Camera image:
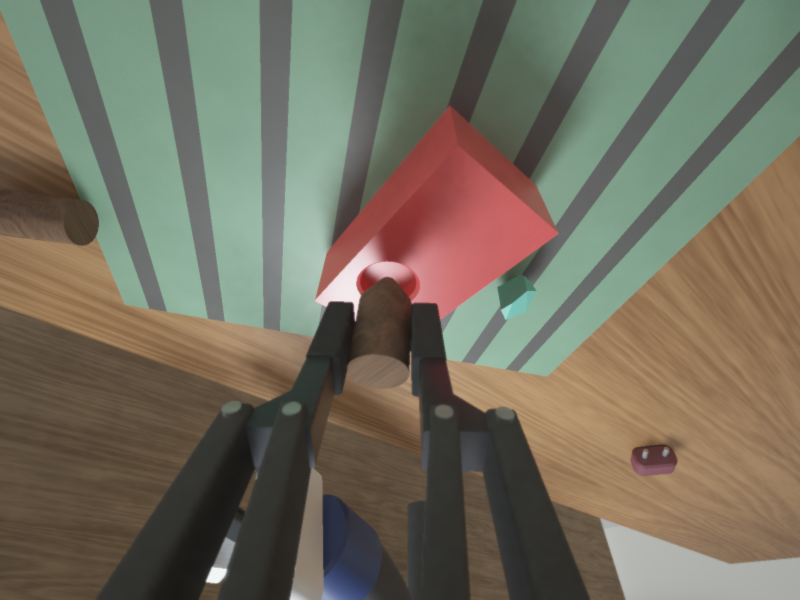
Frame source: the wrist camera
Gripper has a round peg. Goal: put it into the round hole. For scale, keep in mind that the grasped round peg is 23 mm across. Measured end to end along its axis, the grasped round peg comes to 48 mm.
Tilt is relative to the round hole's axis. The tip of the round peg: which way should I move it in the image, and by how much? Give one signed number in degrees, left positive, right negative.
2°
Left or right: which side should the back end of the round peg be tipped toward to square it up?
Right
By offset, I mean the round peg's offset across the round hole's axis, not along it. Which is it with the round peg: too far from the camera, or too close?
Too close to the camera, 7.1 mm.
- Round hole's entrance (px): (388, 285)
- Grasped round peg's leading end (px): (387, 282)
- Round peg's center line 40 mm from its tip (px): (379, 355)
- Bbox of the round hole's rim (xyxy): [359, 264, 416, 305]
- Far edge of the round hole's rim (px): (386, 304)
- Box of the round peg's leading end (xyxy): [379, 276, 395, 288]
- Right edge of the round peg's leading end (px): (395, 283)
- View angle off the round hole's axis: 44°
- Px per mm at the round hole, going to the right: 2.1
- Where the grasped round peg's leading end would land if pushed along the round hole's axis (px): (388, 274)
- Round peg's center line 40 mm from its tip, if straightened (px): (383, 355)
